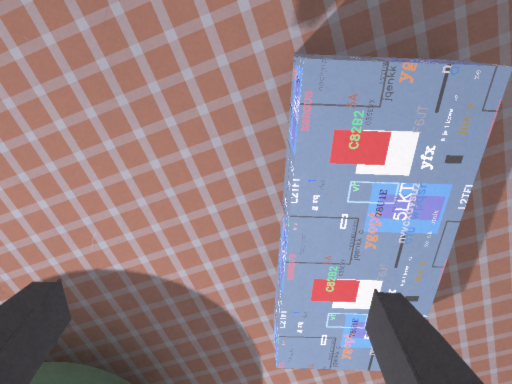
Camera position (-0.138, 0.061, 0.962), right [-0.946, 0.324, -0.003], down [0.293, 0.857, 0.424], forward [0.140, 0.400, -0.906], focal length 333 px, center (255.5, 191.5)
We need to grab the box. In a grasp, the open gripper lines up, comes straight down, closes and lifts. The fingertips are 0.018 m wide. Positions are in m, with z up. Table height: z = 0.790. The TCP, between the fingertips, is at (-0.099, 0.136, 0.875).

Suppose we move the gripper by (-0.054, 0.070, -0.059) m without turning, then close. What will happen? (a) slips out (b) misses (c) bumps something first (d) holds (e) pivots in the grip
d

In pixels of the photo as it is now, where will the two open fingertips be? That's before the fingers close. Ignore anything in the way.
(273, 290) and (456, 296)

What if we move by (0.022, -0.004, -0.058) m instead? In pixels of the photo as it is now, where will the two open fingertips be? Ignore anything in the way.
(85, 222) and (289, 228)

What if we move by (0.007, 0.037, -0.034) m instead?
(133, 308) and (348, 314)

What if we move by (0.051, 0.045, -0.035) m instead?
(64, 339) and (266, 345)

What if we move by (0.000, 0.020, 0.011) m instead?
(82, 365) and (389, 374)

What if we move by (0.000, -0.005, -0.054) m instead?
(119, 211) and (333, 219)

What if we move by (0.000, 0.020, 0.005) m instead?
(90, 352) and (384, 360)
